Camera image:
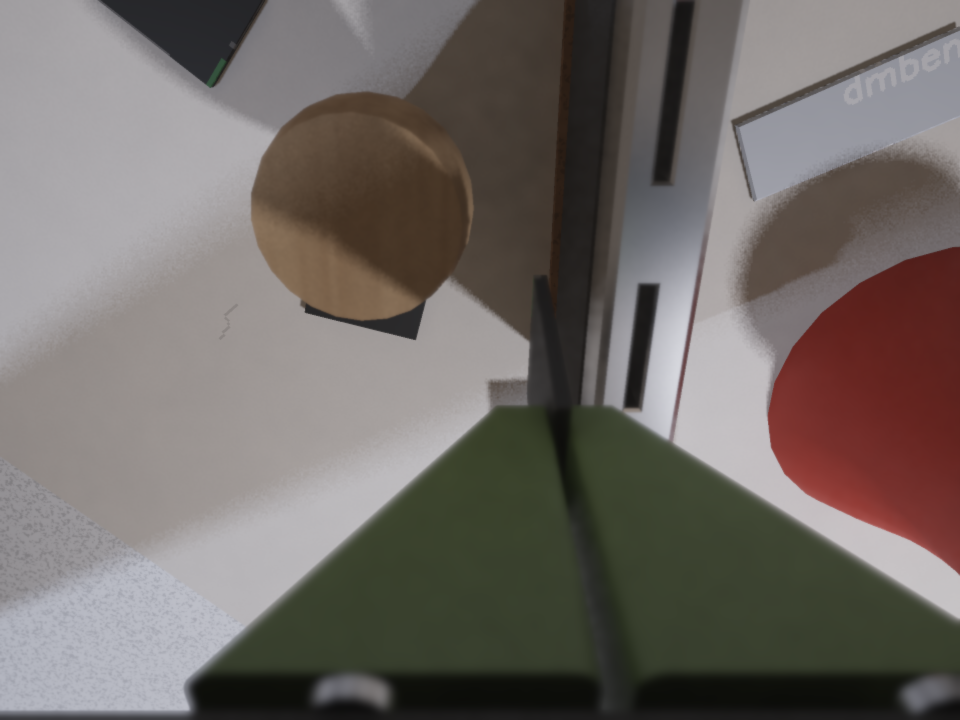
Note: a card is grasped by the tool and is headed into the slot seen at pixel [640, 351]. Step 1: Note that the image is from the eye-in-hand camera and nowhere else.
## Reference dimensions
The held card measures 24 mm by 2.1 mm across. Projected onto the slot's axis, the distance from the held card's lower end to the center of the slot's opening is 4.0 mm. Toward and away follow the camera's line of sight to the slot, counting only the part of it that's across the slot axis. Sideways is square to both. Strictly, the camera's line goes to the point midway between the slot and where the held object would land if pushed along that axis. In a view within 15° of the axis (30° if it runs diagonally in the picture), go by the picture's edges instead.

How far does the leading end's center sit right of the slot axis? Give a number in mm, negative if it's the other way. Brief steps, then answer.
Leading end at (536, 337), slot at (640, 351)
Gap along the axis ≈ 4.0 mm
Pushed straight in, it lands at (534, 327)
Its miss has a component of 92.5 px left
Scale that way ≈ 5.79 px/mm
Offset = 92.5 / 5.79 = 16.0 mm
=> -16.0
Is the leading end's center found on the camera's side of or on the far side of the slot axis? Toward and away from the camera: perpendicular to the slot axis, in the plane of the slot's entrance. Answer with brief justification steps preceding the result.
Leading end at (536, 337), slot at (640, 351)
Gap along the axis ≈ 4.0 mm
Pushed straight in, it lands at (534, 327)
Its miss has a component of 56.3 px towards the camera
Scale that way ≈ 5.05 px/mm
Offset = 56.3 / 5.05 = 11.1 mm
=> camera's side
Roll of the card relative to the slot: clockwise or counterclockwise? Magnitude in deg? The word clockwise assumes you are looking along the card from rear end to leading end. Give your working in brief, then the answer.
Across its leading end, its midline runs from (529, 337) to (542, 337)
Matched to the slot, that would run from (529, 337) to (542, 337)
So it's rolled about 0°
=> 0°
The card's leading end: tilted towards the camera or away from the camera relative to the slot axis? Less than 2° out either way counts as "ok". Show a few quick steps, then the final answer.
If it were straight, the card would be seen about 26° from end-on
It's seen about 35° from end-on
Its rear end leans 35 - 26 = 9° away from the camera, so its leading end points towards the camera
=> towards
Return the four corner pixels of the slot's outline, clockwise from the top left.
(640, 286), (656, 286), (639, 409), (625, 409)
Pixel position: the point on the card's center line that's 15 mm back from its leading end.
(544, 394)
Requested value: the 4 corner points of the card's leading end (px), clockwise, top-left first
(533, 274), (546, 274), (538, 392), (526, 392)
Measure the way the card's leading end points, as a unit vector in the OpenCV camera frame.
[-0.01, -0.59, 0.80]
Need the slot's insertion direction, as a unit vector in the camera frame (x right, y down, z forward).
[0.00, -0.47, 0.88]
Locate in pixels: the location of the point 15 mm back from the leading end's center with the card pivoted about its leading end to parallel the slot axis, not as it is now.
(544, 382)
